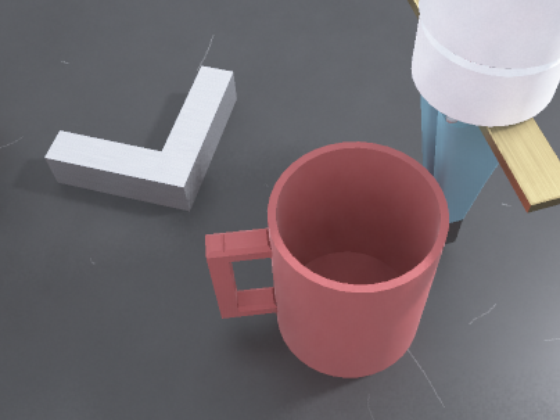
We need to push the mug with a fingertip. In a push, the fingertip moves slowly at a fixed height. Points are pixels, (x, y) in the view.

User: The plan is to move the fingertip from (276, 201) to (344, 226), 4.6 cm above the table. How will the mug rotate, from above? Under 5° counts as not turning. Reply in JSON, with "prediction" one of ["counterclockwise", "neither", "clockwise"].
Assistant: {"prediction": "clockwise"}
